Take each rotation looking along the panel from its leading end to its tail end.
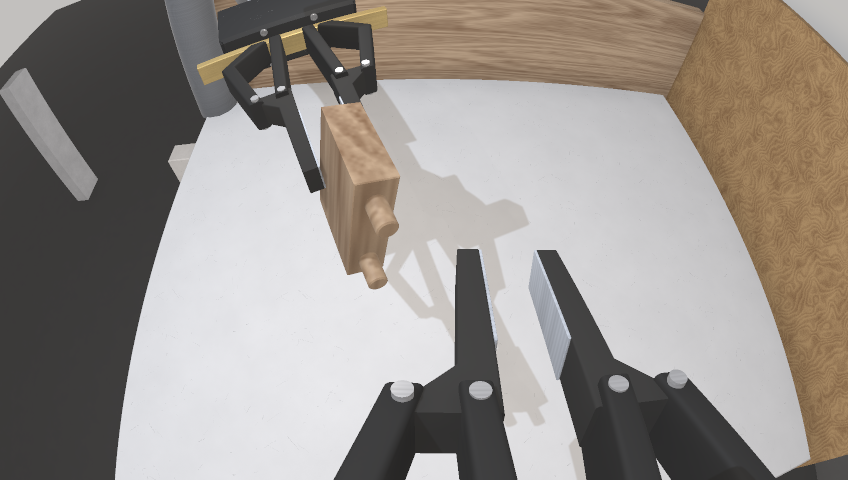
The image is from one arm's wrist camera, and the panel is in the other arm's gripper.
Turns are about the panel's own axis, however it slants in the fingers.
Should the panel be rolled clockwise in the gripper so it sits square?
no
